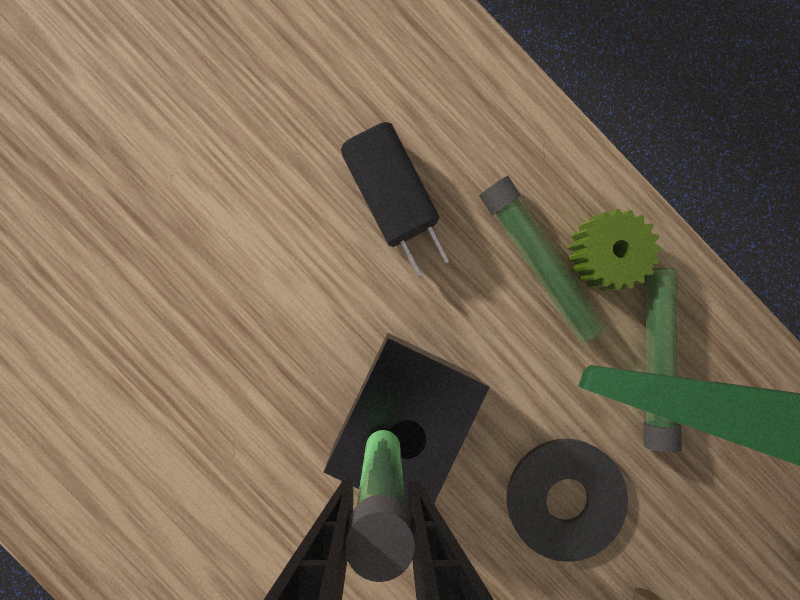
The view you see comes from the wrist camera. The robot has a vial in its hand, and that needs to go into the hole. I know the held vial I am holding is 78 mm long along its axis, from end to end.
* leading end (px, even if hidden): (383, 446)
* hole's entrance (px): (407, 439)
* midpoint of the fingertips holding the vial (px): (380, 500)
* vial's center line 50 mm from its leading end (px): (381, 498)
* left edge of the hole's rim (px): (387, 439)
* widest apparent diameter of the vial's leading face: 31 px
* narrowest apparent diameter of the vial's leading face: 30 px
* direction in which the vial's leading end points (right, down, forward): [-0.02, 0.00, 1.00]
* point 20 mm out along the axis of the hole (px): (409, 455)

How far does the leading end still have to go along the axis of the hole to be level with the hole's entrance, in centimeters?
Can't tell exactly from nearly end-on: roughly 0.00 to 1.60 cm. A look from the side would help.
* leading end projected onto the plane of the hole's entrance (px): (383, 442)
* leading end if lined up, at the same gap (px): (407, 443)
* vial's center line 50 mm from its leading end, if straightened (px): (382, 498)

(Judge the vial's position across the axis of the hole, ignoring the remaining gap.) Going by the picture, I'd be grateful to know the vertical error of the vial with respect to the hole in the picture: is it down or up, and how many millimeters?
Down, 1.1 mm

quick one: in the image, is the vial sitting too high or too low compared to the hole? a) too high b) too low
b

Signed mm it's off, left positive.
8.9 mm

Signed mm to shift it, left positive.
-8.9 mm
